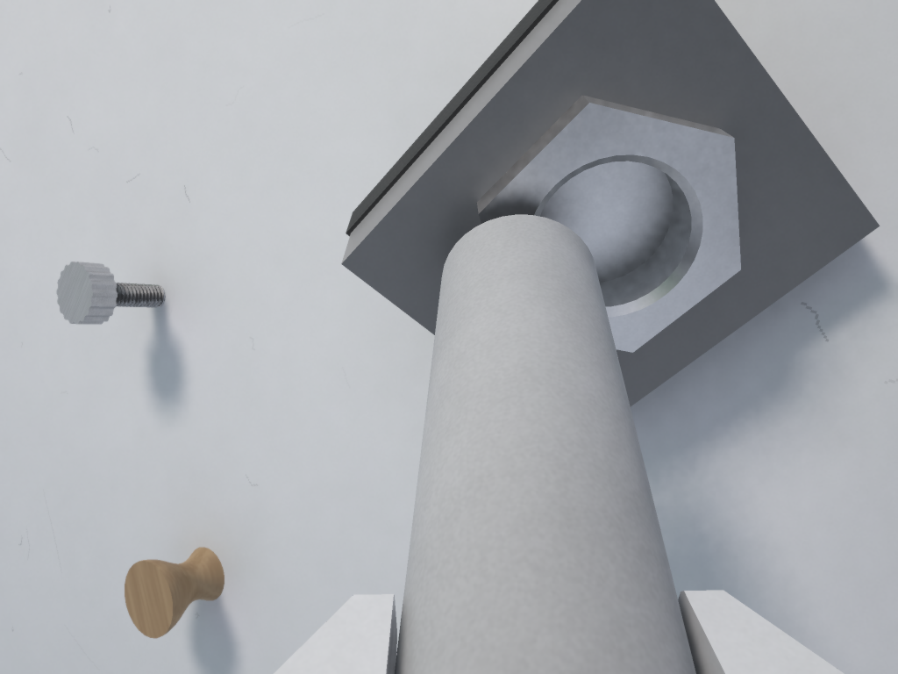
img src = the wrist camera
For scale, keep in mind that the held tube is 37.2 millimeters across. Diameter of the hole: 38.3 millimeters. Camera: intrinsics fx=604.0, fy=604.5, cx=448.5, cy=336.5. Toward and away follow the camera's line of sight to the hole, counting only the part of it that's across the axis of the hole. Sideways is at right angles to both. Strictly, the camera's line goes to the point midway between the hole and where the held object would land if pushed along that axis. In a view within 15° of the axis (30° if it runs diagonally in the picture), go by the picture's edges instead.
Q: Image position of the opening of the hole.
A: (613, 242)
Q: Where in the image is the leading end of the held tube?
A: (518, 284)
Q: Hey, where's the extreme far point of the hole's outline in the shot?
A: (635, 304)
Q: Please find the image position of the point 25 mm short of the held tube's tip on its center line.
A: (522, 350)
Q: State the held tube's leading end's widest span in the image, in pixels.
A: 154
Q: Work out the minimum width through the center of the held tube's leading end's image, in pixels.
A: 128
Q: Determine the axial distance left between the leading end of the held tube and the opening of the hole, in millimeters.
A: 5
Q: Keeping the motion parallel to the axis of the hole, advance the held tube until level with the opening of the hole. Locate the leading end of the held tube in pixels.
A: (516, 275)
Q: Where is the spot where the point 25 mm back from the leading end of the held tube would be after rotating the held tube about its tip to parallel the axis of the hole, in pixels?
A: (531, 340)
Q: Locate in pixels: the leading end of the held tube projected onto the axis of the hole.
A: (618, 251)
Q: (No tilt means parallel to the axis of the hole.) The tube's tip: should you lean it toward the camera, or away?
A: away
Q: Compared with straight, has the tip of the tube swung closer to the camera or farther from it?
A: closer
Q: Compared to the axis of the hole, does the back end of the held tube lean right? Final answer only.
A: No
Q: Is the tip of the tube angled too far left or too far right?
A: Too far right
